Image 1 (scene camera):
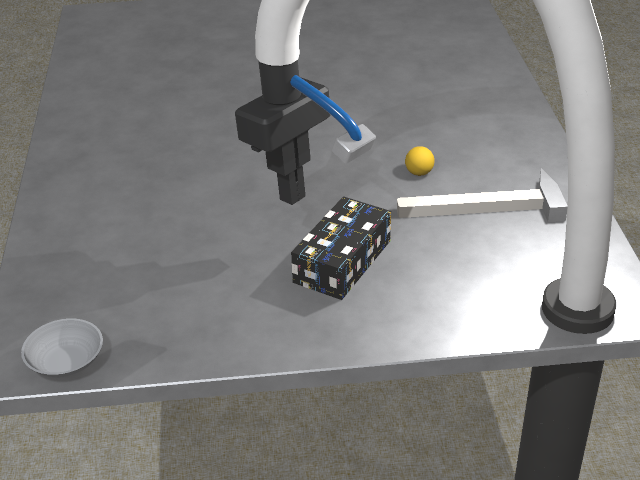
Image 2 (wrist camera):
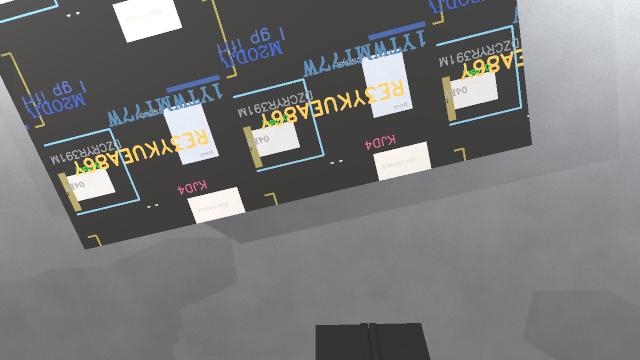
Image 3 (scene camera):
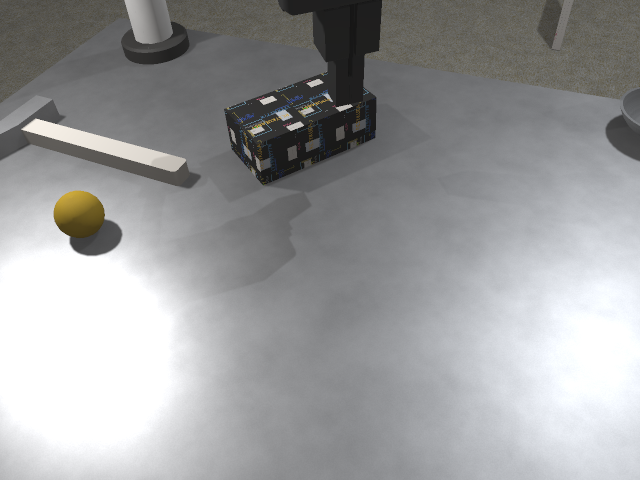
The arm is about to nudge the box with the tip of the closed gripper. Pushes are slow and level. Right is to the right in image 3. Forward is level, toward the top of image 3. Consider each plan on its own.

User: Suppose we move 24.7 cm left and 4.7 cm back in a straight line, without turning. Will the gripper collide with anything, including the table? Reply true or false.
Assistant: false

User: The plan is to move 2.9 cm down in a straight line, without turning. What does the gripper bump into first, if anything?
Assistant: Nothing

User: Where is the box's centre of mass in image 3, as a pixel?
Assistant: (302, 123)
